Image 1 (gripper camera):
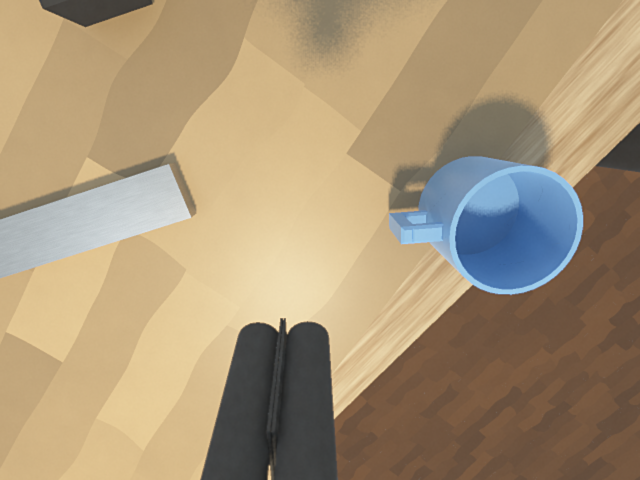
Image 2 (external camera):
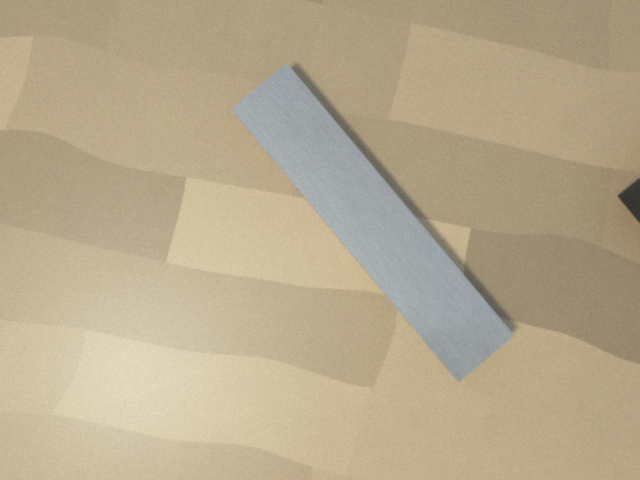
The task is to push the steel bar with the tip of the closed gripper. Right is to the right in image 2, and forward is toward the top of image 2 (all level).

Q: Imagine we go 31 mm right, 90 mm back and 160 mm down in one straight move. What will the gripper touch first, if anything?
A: The mug
